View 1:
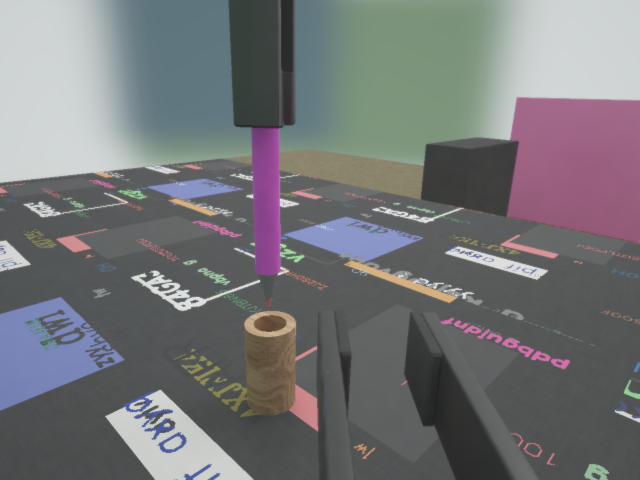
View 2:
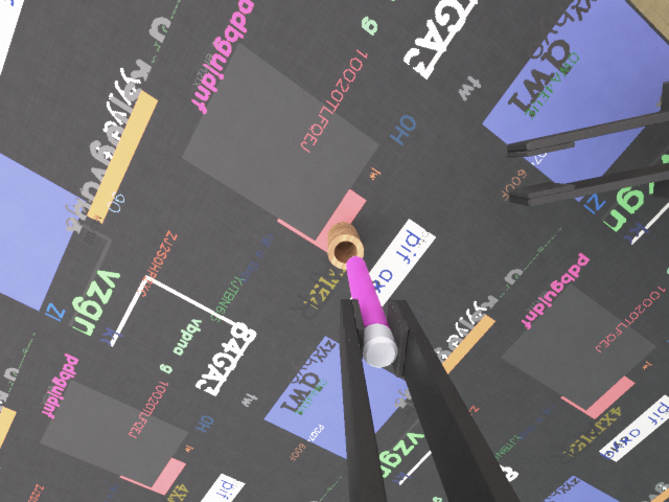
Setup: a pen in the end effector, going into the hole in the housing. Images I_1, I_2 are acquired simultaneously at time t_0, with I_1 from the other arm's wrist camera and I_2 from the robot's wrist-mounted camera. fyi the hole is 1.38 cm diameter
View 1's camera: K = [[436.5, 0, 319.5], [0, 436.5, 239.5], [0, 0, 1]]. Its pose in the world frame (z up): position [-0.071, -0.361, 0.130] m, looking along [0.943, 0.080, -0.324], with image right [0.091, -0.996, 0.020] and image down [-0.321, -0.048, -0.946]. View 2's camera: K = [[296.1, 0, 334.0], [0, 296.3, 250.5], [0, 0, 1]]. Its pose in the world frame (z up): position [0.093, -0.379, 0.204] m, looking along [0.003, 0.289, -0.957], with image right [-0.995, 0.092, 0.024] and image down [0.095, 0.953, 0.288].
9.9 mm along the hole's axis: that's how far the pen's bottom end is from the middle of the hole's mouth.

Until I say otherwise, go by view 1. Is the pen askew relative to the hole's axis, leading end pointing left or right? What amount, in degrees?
0°

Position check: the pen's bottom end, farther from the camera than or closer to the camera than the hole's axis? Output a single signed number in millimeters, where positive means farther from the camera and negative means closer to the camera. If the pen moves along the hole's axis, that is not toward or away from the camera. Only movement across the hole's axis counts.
-3.5
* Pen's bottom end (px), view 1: (268, 305)
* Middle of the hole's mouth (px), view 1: (270, 323)
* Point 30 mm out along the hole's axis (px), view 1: (268, 255)
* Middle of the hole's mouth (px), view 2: (345, 252)
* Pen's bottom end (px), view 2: (353, 256)
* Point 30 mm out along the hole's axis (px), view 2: (349, 270)
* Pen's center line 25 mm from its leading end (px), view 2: (357, 272)
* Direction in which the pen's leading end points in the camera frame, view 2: [-0.02, -0.29, 0.96]
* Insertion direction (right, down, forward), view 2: [-0.02, -0.29, 0.96]
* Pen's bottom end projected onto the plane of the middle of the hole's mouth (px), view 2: (351, 251)
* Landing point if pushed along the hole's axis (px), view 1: (269, 327)
